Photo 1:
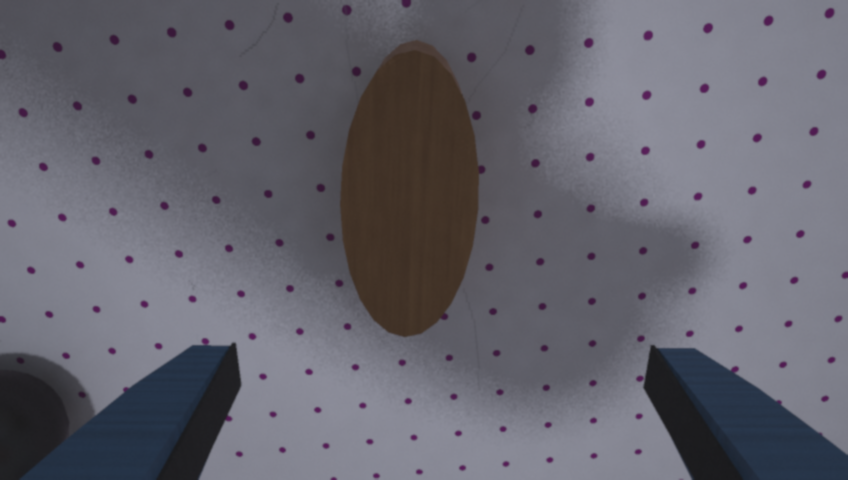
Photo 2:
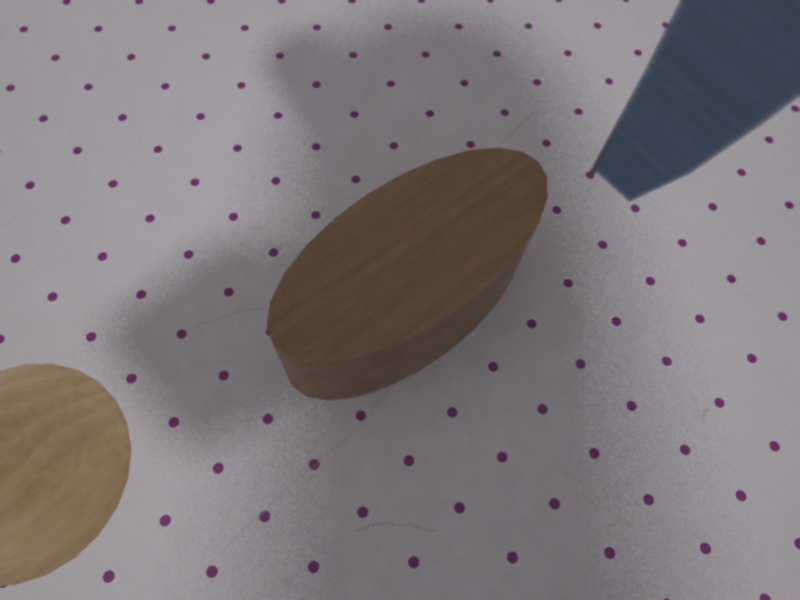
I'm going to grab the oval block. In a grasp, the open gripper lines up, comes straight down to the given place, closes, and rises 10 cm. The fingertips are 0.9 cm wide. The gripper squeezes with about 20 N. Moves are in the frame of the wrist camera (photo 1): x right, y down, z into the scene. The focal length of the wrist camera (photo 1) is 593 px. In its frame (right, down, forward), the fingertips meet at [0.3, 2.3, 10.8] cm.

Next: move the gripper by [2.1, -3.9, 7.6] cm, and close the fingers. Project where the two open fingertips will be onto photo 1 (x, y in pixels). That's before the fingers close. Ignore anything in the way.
[383, 186] and [621, 187]

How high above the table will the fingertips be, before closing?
1.7 cm

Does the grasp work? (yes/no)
no
